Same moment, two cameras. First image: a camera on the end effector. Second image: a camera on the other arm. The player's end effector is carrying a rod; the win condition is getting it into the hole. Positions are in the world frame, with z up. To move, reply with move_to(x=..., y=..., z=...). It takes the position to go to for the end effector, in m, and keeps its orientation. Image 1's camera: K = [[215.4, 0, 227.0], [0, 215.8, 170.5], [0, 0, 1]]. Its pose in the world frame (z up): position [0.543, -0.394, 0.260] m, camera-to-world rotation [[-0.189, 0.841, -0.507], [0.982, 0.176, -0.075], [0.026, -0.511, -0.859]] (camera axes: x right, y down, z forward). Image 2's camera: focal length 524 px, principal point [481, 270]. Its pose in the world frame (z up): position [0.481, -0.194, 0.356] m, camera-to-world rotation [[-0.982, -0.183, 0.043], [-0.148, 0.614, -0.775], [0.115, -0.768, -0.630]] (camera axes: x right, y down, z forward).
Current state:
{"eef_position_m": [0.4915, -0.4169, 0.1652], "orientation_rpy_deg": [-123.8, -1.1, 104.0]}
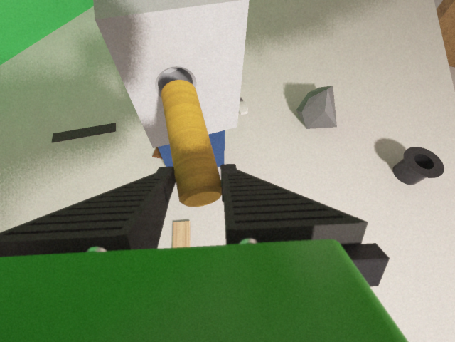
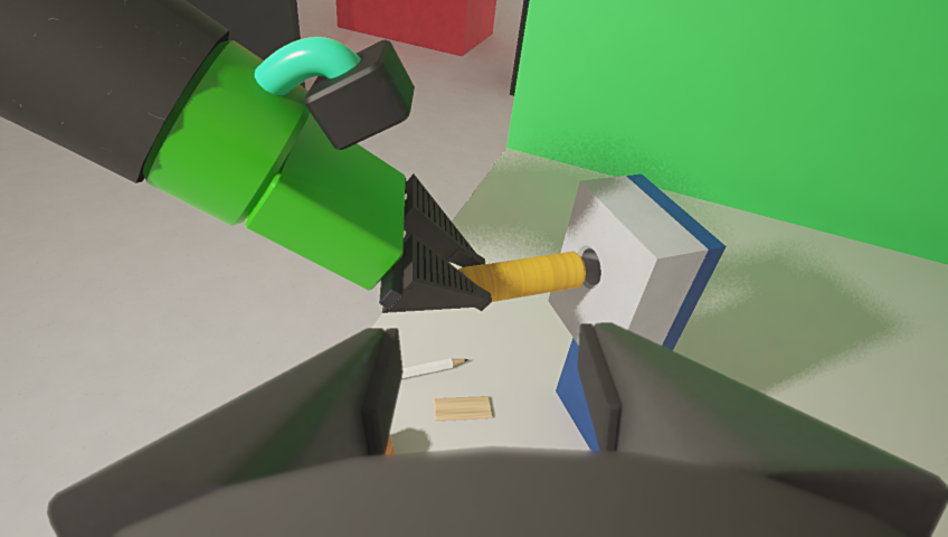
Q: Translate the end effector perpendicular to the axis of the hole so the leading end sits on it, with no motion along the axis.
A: move_to(x=0.4915, y=-0.4169, z=0.1649)
